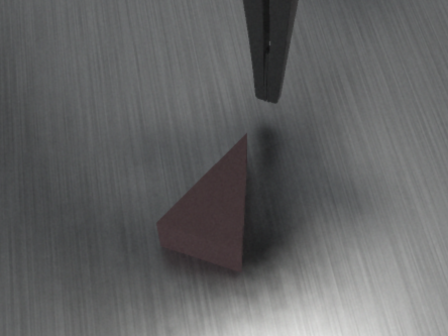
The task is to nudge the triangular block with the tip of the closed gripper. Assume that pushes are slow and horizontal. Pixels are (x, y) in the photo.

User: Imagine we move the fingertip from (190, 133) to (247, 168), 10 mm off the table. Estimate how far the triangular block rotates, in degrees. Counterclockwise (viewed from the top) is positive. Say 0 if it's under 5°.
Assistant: -23
